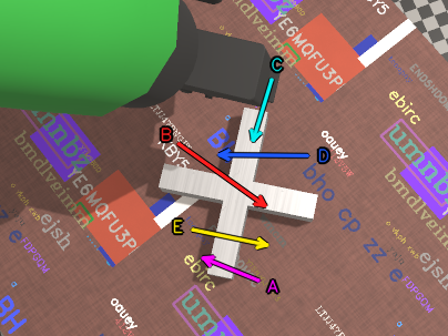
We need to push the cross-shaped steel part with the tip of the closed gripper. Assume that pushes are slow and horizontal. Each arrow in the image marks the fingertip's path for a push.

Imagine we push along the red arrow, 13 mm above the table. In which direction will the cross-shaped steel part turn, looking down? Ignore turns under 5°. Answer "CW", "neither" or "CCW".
CW
